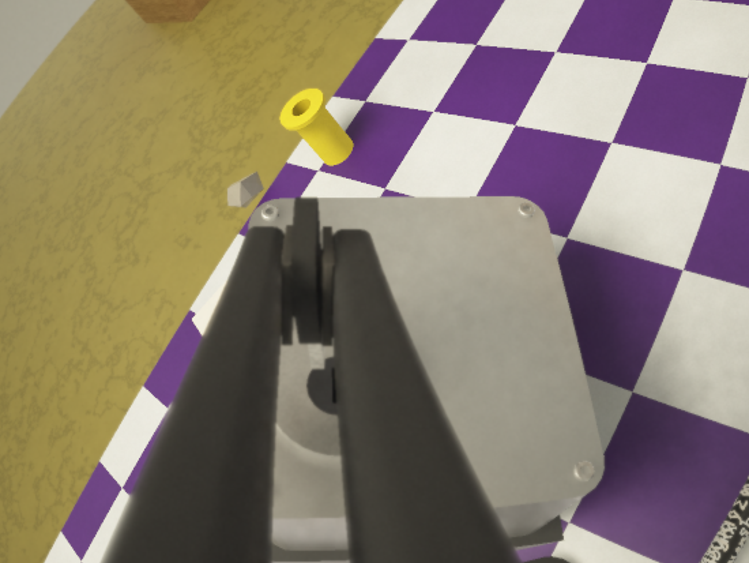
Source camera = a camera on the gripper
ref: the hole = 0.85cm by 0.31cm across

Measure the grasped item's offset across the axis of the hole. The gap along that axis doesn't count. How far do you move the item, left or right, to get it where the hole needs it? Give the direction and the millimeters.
3.9 mm right
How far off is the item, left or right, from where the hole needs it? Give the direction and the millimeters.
3.9 mm left
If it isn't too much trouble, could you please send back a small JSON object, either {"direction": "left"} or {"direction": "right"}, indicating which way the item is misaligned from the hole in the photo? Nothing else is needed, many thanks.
{"direction": "left"}
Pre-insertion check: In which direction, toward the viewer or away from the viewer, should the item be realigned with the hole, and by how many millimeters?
Toward the viewer, 4.7 mm
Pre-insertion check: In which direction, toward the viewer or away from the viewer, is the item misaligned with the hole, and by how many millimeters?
Away from the viewer, 4.7 mm
